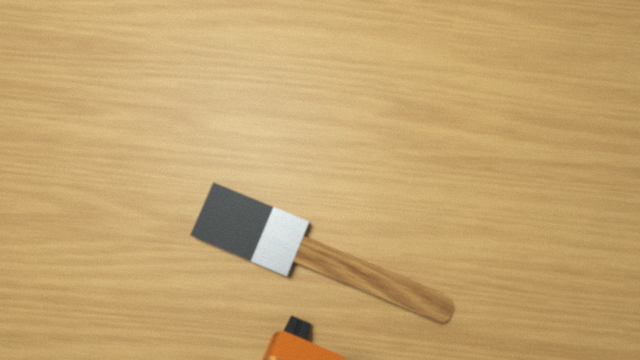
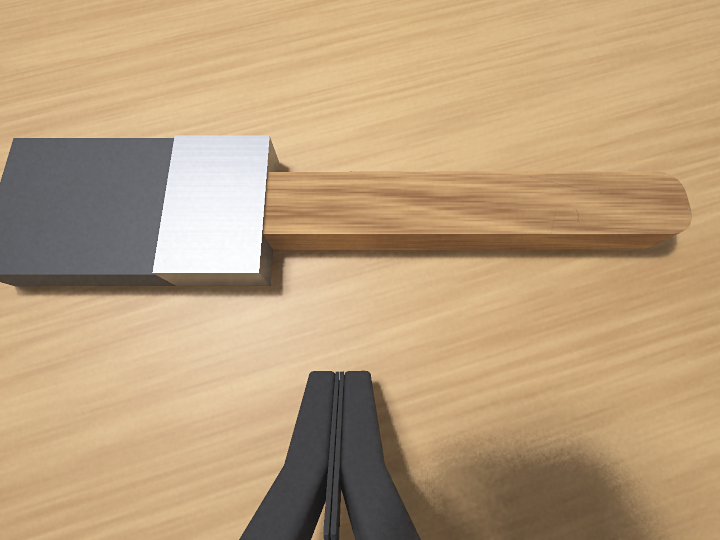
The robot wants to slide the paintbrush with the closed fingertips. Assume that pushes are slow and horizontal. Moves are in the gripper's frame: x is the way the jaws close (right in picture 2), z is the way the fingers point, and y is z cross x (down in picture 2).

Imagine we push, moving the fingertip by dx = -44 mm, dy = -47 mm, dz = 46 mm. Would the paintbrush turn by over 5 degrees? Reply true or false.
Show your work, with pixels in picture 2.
The push goes from (340, 386) to (190, 150).
In picture 2, it goes mostly up.
The center of mass is at (285, 211).
The push's line passes left of the center of mass.
Pushing up, left of the center of mass, turns it clockwise.
Answer: true

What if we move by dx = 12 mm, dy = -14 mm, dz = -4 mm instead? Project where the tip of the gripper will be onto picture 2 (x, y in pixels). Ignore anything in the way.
(391, 352)
